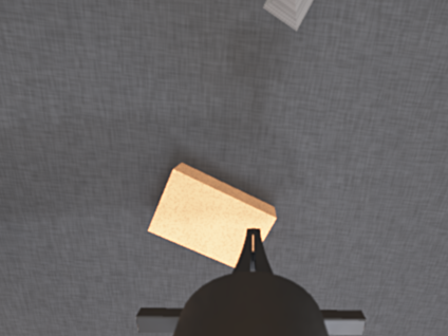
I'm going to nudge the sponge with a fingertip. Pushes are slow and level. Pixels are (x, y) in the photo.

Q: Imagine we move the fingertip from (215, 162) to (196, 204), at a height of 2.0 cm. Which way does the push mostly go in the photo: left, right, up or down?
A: down

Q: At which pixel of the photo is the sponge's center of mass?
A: (214, 218)

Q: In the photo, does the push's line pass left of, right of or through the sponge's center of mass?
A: Left of it

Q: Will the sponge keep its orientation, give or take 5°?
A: No
